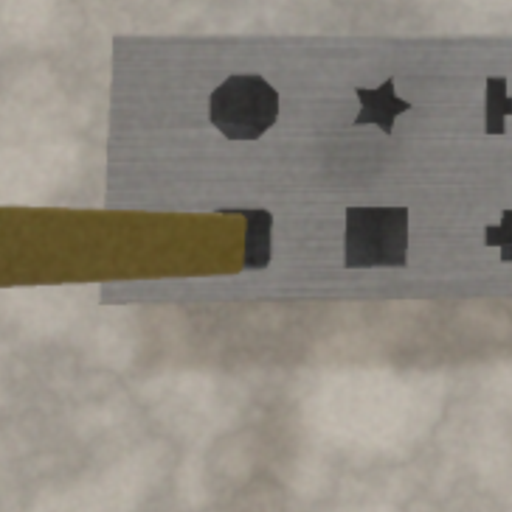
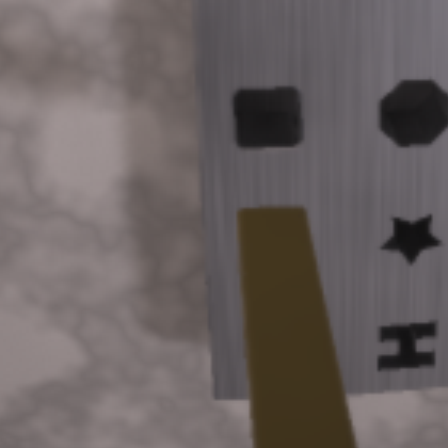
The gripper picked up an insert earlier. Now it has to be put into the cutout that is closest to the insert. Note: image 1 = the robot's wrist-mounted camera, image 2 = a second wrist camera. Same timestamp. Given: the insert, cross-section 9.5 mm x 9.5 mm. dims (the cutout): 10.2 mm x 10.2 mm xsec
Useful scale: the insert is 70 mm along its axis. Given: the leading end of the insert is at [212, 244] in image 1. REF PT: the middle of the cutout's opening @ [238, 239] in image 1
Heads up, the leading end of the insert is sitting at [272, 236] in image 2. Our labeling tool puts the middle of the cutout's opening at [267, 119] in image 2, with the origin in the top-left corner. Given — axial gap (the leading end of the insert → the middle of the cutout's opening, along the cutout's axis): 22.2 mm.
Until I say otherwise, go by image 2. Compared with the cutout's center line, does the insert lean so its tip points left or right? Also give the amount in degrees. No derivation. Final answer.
left, 1°

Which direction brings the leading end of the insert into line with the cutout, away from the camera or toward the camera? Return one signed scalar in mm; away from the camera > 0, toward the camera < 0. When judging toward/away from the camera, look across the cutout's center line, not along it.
-8.1

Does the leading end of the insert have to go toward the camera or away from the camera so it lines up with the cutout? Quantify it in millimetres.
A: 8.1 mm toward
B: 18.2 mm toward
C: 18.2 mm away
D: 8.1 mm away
A

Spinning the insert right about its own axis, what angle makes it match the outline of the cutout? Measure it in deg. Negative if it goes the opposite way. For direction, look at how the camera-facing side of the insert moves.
0

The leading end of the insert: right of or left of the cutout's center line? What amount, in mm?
left, 0.7 mm
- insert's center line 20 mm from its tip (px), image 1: [129, 245]
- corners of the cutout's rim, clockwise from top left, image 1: [209, 210], [270, 209], [267, 268], [206, 269]
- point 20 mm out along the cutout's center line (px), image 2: [272, 178]
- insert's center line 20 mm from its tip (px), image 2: [283, 317]
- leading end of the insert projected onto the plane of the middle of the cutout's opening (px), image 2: [266, 165]
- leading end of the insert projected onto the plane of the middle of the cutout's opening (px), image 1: [286, 240]

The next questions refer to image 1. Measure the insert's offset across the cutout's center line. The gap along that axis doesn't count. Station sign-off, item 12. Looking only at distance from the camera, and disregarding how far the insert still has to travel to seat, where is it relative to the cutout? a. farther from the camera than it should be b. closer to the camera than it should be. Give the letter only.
b

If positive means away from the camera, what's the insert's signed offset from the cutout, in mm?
-8.1 mm
